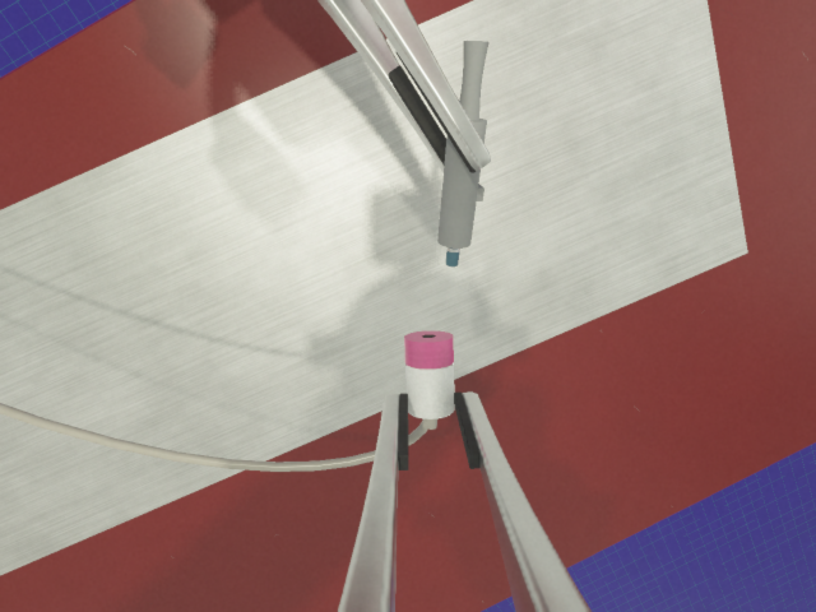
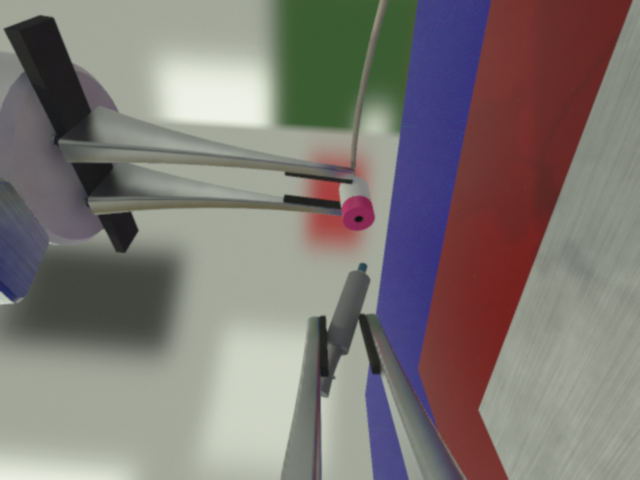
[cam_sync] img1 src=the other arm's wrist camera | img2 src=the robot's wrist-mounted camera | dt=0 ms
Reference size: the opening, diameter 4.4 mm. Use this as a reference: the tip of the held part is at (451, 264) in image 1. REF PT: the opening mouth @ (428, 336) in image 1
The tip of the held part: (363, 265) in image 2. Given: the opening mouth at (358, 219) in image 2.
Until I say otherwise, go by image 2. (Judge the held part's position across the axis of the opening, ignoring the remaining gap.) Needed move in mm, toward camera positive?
7.6 mm

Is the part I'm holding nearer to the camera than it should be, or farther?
It's farther than it should be.

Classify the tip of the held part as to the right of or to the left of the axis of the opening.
Left

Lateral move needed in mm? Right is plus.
1.3 mm
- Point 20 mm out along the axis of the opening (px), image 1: (426, 271)
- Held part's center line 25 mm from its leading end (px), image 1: (461, 180)
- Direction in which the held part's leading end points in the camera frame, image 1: [-0.05, 0.86, 0.51]
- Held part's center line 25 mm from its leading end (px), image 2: (347, 313)
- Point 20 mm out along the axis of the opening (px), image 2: (364, 250)
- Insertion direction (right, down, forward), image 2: [-0.03, -0.72, 0.69]
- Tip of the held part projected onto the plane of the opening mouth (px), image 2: (357, 231)
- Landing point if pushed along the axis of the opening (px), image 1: (453, 334)

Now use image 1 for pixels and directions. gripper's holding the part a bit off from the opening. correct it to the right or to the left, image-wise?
to the left
